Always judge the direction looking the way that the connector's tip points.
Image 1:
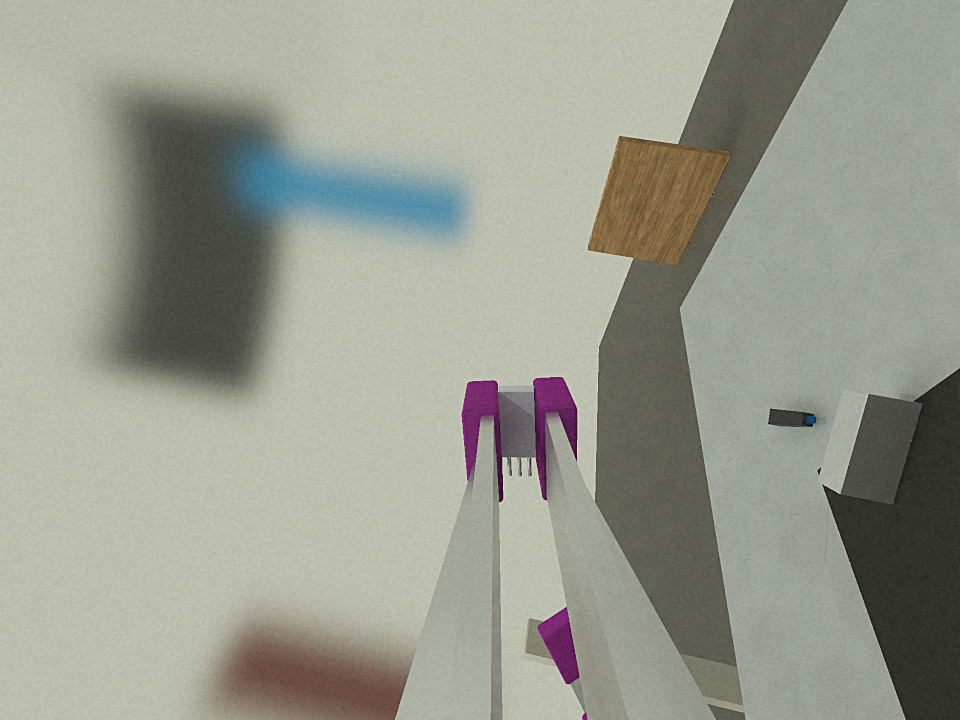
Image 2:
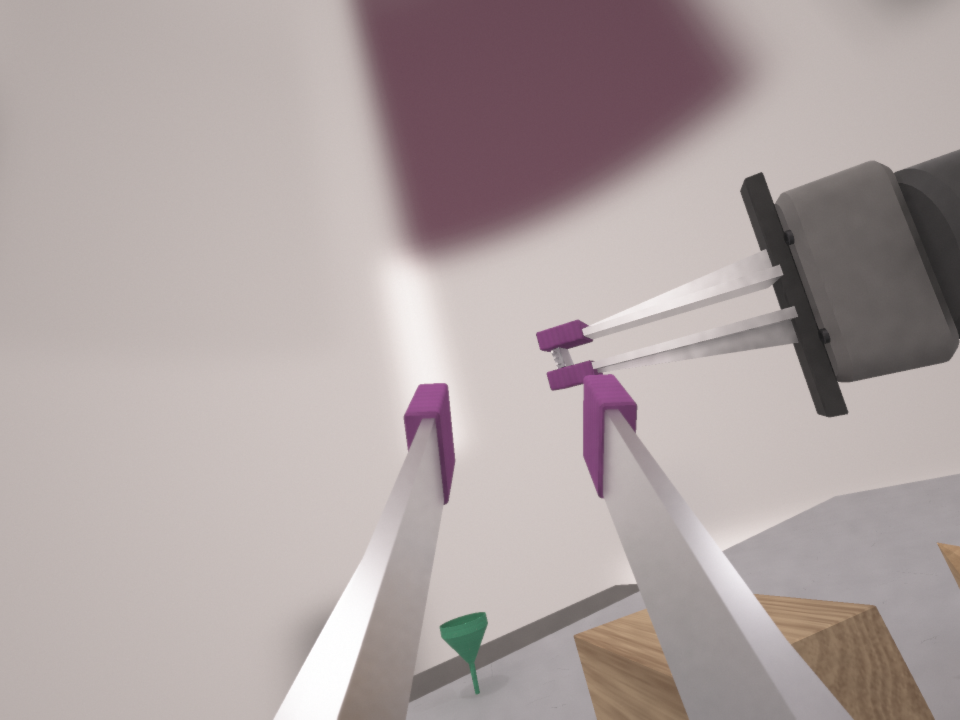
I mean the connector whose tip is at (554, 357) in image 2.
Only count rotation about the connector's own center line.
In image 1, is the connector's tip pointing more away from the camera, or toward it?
away

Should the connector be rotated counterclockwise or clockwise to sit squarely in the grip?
counterclockwise
